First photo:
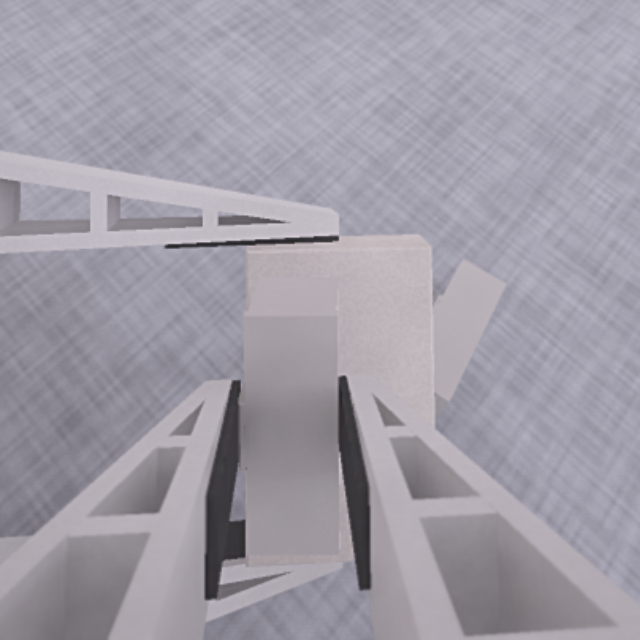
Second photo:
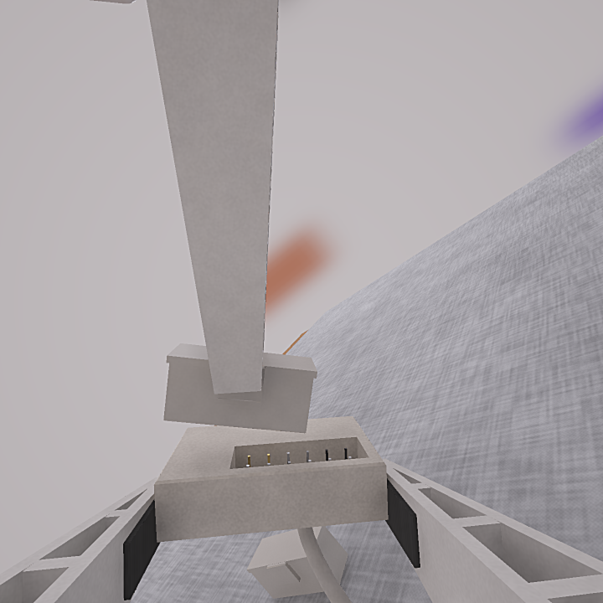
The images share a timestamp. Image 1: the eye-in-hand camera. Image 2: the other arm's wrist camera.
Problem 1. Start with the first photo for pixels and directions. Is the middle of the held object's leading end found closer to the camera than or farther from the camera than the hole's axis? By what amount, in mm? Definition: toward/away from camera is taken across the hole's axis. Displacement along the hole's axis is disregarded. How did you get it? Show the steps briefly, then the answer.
The first photo: leading end at (300, 377), hole at (301, 444)
The second photo: leading end at (238, 416), hole at (298, 451)
Let g be the gap along the axis, d the offset away from the first photo's camera, and s the offset to the right in the first photo
s ≈ -0.3 mm
In the first photo it looks -11.0 mm out along the axis: 0.41 g + 0.91 d = -11.0
In the second photo it looks 10.3 mm out along the axis: 0.91 g + 0.03 d + 0.41 s = 10.3
Solving: g = 12.0 mm, d = -17.5 mm
=> 17.5 mm closer
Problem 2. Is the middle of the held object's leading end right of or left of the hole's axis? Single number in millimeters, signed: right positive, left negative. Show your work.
Leading end at (300, 377), hole at (301, 444)
Gap along the axis ≈ 12.0 mm
Pushed straight in, it lands at (300, 356)
Its miss has a component of 1.3 px left
Scale that way ≈ 4.94 px/mm
Offset = 1.3 / 4.94 = 0.3 mm
=> -0.3
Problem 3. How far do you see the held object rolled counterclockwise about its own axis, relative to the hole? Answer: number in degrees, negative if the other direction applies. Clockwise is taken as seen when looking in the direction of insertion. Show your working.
Across its leading end, its midline runs from (261, 377) to (339, 377)
Matched to the hole, that would run from (261, 377) to (339, 377)
So it's rolled about 0°
=> 0
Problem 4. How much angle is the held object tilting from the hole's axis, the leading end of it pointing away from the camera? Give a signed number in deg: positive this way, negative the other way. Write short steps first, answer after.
If it were straight, the held object would be seen about 19° from end-on
It's seen about 29° from end-on
Its back end leans 29 - 19 = 10° farther from the camera, so its leading end points closer to the camera
=> -10
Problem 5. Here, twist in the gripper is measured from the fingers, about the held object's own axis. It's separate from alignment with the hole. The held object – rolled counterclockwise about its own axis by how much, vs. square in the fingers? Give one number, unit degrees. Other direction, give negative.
0
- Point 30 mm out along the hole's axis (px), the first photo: (302, 531)
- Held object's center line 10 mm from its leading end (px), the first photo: (296, 408)
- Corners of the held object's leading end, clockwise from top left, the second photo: (176, 401), (301, 412), (305, 433), (163, 421)
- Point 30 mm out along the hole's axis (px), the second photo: (294, 352)
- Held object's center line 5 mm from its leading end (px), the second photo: (240, 400)
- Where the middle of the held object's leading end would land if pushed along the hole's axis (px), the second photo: (240, 456)
